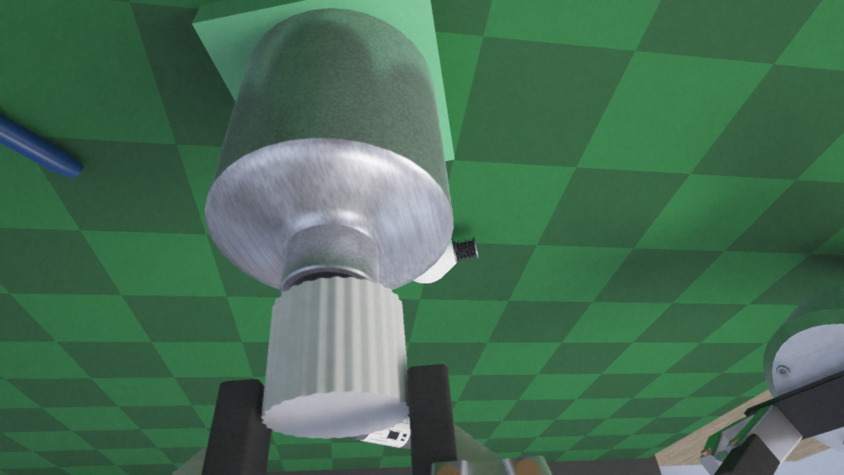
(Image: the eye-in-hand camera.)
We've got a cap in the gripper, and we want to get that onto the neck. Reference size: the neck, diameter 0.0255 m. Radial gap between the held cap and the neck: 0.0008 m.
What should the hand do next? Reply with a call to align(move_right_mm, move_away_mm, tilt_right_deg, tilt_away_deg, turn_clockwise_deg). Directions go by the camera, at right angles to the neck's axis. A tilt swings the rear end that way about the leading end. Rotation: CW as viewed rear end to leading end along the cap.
align(-2.5, -0.3, -2, -2, 0)
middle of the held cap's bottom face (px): [338, 311]
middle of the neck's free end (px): [329, 295]
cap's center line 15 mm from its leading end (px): [338, 367]
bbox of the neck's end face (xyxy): [281, 267, 376, 318]
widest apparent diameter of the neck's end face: 95 px
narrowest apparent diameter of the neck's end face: 51 px
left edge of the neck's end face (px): [281, 293]
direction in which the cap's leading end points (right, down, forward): [-0.10, -0.79, 0.60]
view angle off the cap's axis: 61°
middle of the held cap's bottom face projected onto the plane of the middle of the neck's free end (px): [339, 295]
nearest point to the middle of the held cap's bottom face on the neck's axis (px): [328, 310]
